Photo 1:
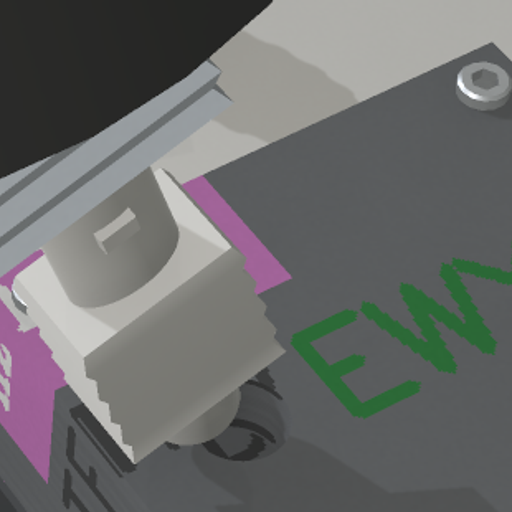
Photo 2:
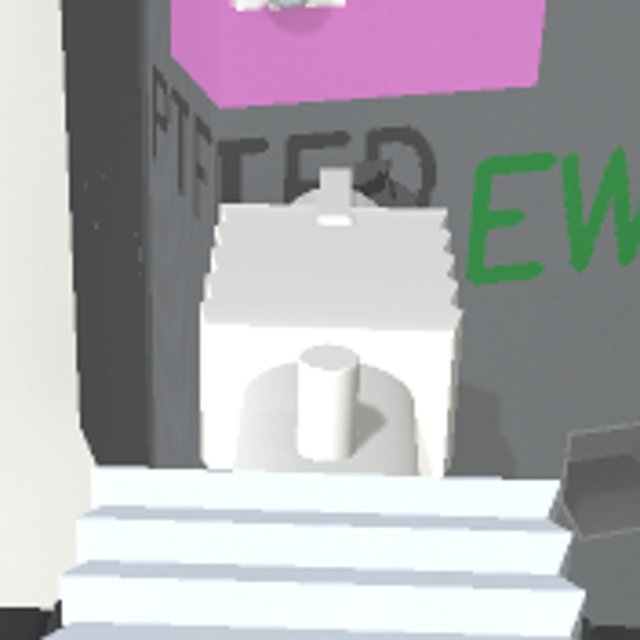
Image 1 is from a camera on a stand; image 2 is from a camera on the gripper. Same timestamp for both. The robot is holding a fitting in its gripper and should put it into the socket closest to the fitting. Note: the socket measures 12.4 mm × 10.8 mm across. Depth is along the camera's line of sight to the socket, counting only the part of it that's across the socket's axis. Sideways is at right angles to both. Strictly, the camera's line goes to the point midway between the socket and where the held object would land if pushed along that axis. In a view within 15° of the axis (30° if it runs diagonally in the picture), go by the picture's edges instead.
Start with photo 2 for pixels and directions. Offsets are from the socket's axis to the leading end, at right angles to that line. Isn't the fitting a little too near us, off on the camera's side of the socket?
Yes
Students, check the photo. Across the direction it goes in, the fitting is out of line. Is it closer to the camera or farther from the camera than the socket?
Closer
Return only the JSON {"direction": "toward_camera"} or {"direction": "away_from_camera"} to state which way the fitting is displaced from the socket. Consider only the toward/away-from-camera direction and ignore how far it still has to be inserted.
{"direction": "toward_camera"}
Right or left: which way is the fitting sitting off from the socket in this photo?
left
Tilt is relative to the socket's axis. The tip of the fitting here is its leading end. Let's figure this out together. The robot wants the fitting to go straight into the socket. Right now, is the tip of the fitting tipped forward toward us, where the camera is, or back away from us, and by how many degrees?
Back away from us, 14 degrees.
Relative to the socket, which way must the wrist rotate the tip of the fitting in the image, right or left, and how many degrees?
Left, 15 degrees
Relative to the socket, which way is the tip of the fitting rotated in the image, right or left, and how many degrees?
Right, 15 degrees
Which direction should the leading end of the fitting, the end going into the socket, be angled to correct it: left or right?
left
